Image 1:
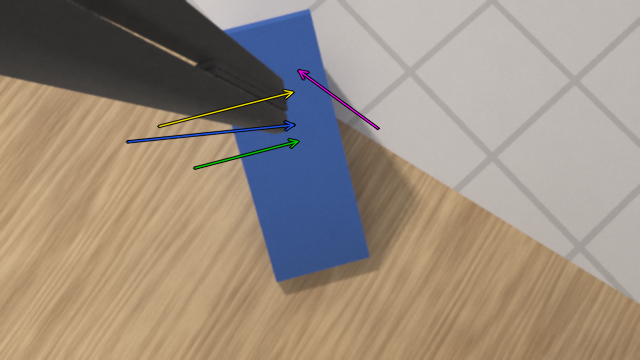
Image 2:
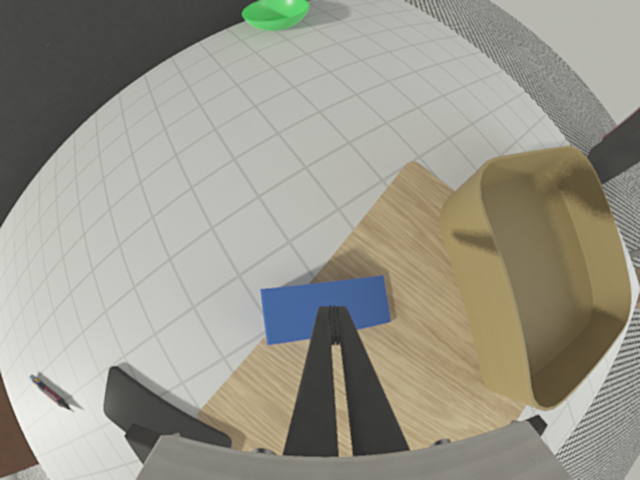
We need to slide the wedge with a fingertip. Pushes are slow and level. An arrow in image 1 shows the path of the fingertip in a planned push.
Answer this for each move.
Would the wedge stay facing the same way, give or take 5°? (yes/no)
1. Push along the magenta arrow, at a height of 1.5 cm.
no
